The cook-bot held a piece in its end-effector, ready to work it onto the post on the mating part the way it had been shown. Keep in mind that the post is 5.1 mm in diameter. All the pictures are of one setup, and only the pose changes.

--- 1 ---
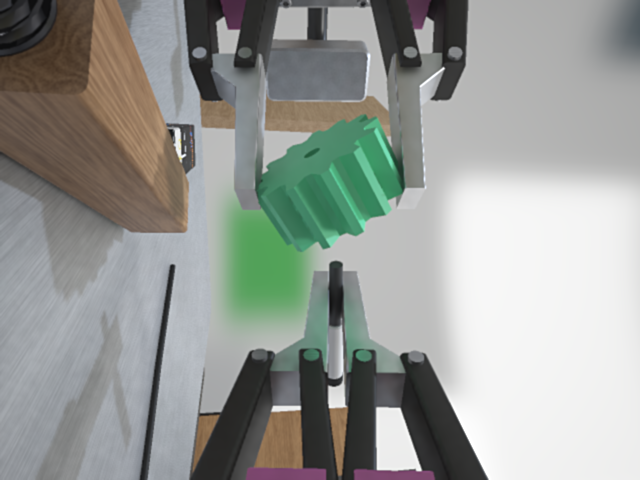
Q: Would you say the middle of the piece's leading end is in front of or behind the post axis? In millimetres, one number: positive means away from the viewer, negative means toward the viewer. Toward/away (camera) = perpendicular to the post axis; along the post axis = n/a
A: 1.5
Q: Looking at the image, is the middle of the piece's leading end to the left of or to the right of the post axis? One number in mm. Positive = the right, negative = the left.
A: 1.9
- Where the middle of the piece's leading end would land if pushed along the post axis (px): [341, 262]
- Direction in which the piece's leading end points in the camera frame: [0.48, 0.76, 0.44]

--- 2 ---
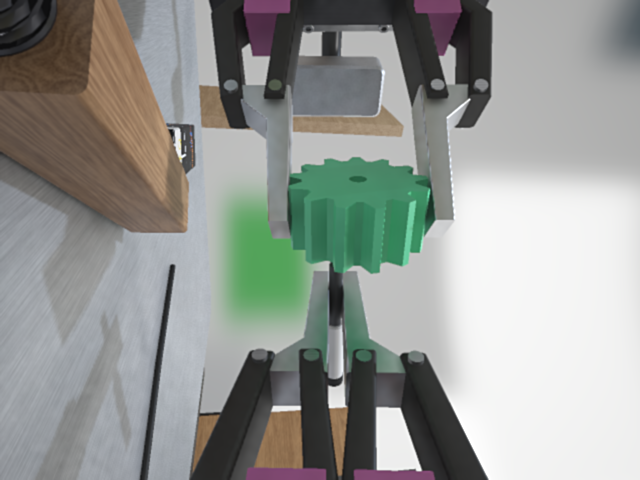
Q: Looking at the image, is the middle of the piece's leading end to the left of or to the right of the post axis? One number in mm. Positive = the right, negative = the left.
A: 6.5
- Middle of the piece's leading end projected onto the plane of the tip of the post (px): [354, 264]
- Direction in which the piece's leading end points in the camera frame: [0.00, 0.87, 0.49]

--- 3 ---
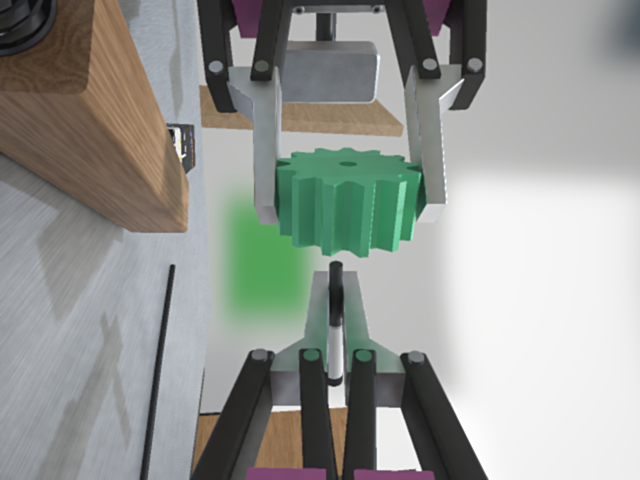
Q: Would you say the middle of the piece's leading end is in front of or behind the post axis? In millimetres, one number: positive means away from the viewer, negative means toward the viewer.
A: -1.5
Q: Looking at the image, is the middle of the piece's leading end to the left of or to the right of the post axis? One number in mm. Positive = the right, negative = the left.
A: 2.7
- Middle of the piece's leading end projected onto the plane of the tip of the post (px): [343, 266]
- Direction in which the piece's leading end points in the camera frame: [-0.02, 0.90, 0.43]

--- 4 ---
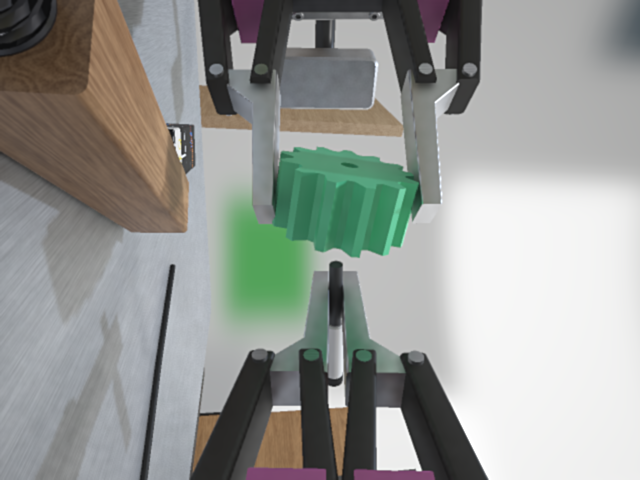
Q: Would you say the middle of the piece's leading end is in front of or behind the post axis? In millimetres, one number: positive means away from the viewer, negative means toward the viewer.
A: 0.2
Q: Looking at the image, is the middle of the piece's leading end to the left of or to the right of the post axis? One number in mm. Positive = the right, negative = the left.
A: 0.2
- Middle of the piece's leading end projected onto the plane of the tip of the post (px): [336, 264]
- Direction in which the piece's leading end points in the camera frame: [-0.16, 0.90, 0.41]

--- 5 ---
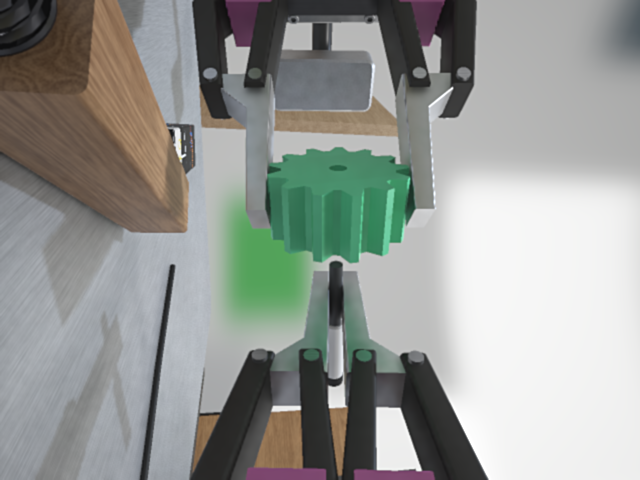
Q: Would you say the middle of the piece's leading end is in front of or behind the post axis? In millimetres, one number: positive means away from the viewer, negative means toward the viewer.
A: 0.0
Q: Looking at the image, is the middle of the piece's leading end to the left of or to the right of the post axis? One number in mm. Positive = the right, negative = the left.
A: 0.0
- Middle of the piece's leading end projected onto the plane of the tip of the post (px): [336, 264]
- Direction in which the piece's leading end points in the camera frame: [0.00, 0.87, 0.49]

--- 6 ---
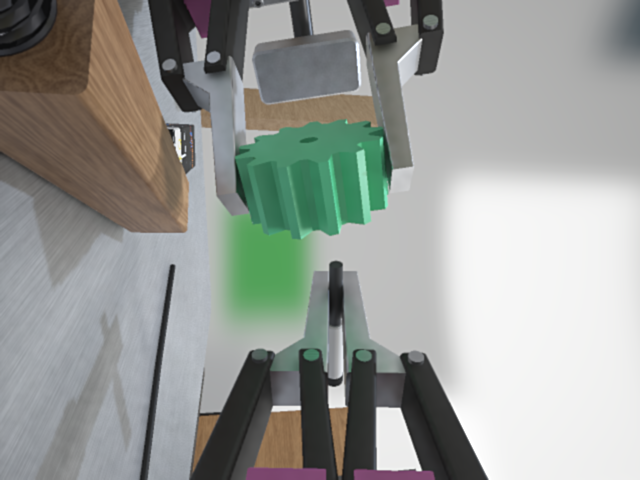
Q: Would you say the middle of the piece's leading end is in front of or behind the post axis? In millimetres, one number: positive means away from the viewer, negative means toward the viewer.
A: -1.8
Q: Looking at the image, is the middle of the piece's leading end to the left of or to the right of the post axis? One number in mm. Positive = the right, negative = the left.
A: -6.0
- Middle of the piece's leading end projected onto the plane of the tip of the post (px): [319, 266]
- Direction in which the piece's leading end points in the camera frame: [0.15, 0.86, 0.48]

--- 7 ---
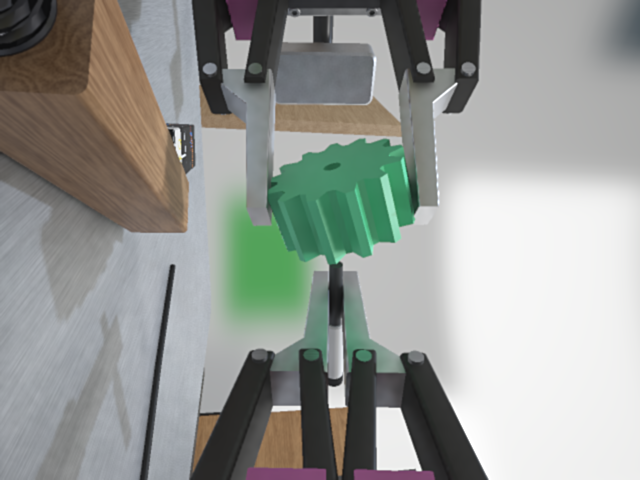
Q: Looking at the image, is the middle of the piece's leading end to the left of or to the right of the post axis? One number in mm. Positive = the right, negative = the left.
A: 4.1
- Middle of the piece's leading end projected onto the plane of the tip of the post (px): [347, 264]
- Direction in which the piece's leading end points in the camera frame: [0.28, 0.83, 0.49]

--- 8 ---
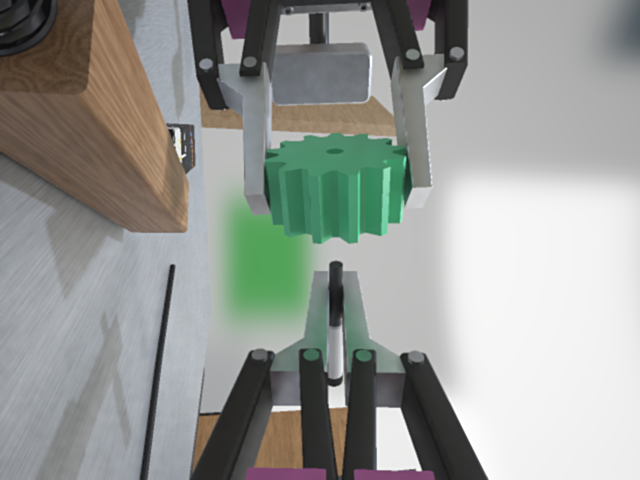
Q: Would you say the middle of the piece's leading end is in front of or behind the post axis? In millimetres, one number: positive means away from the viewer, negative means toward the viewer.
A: 4.0
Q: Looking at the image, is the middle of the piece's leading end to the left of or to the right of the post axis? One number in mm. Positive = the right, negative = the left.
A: -0.3
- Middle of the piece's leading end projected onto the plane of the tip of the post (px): [335, 258]
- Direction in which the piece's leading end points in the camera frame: [0.04, 0.87, 0.49]
